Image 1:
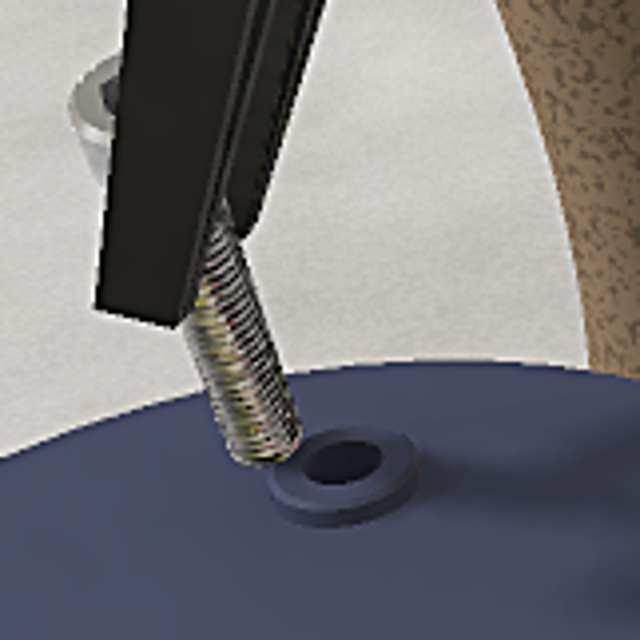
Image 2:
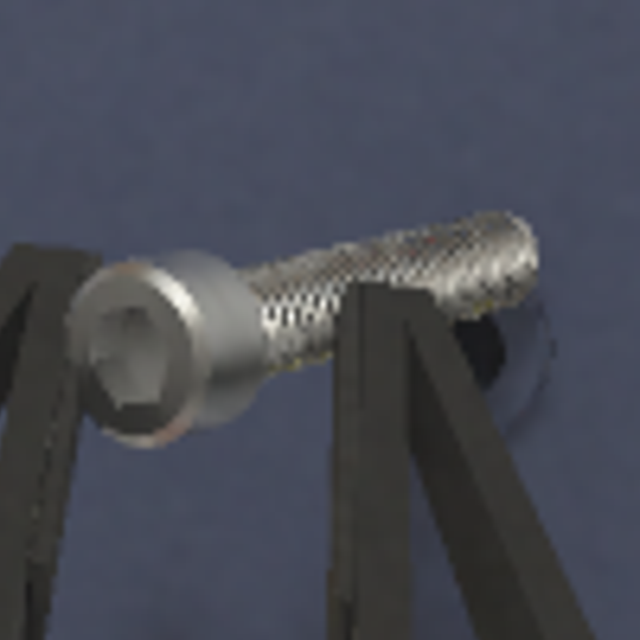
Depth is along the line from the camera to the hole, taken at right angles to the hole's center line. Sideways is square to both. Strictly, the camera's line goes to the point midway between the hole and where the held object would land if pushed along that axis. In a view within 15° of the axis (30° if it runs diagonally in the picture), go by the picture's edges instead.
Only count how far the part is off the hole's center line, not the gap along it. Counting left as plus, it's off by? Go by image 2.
-2.5 mm
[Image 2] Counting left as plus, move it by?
2.5 mm
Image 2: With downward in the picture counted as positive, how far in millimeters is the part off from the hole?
-5.0 mm
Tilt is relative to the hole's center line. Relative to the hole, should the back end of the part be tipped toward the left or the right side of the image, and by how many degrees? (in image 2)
Toward the right side, 22 degrees
